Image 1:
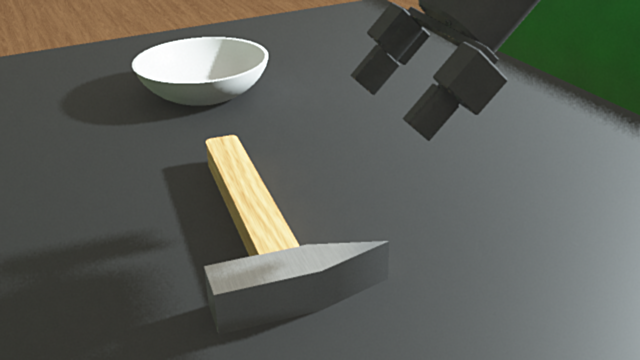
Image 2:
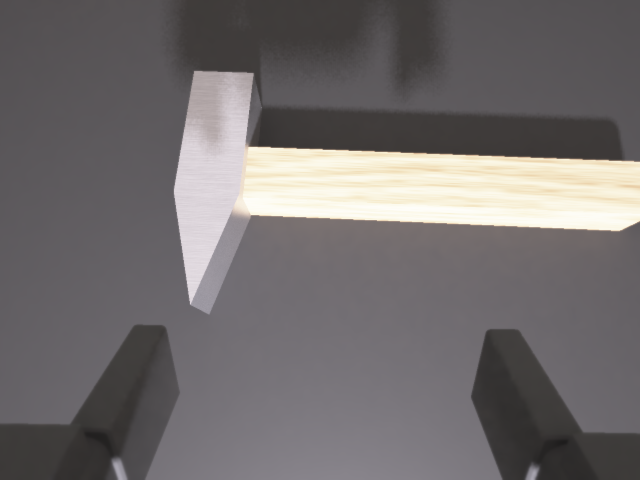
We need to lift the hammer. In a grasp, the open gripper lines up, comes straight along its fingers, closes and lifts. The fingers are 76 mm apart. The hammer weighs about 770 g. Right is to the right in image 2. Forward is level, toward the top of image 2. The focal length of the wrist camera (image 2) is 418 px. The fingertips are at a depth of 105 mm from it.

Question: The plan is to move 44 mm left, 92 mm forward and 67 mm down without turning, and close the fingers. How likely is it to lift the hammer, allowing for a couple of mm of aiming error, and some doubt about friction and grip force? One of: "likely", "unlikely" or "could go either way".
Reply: likely

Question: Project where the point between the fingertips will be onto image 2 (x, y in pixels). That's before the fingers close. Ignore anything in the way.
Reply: (231, 163)

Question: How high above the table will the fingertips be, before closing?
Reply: 32 mm
